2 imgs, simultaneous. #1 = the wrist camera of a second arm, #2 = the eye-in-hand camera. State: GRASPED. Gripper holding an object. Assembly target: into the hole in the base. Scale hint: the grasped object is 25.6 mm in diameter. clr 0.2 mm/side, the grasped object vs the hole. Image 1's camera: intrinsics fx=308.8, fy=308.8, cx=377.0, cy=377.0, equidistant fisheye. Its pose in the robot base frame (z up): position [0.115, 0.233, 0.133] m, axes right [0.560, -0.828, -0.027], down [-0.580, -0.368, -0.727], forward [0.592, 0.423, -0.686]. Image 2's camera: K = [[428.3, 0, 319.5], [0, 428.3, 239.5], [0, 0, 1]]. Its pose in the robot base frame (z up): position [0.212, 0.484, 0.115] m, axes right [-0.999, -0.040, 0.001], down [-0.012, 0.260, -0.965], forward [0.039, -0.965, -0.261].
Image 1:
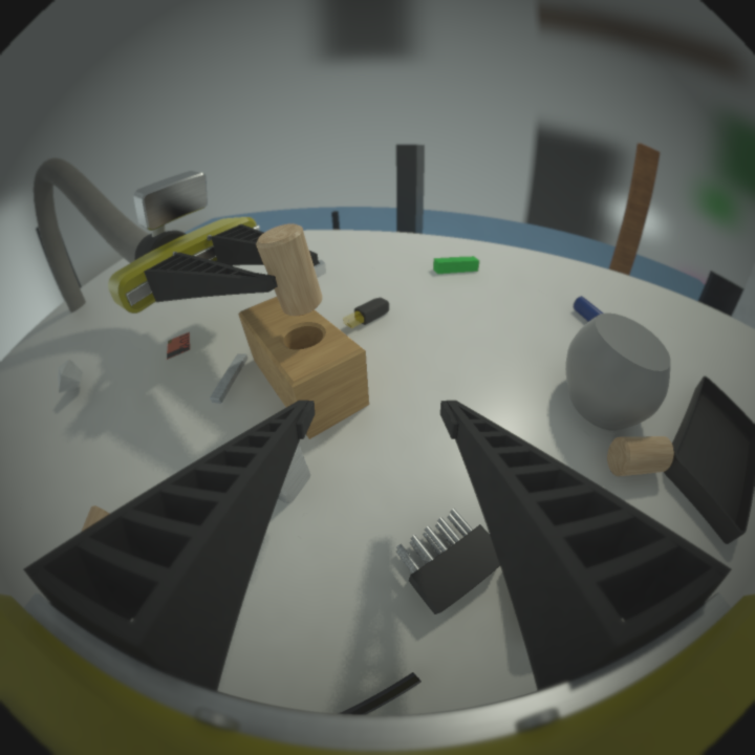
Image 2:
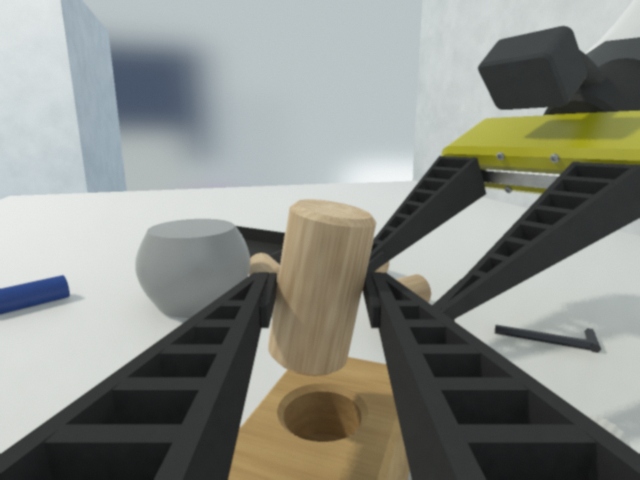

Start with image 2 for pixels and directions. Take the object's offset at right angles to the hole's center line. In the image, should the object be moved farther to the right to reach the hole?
Yes

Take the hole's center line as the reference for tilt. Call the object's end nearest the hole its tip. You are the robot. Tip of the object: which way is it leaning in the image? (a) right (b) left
b
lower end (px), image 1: [302, 304]
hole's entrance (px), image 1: [302, 334]
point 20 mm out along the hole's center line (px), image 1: [297, 307]
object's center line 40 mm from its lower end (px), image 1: [282, 246]
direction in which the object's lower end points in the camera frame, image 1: [0.13, 0.62, 0.77]
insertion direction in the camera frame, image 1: [0.03, 0.73, 0.69]
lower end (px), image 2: [307, 355]
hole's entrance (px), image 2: [322, 409]
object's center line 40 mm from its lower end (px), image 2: [329, 236]
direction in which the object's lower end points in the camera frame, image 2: [-0.17, 0.95, 0.27]
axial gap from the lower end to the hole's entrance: 19.8 mm
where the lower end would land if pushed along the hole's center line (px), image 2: [307, 409]
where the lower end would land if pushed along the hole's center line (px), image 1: [308, 331]
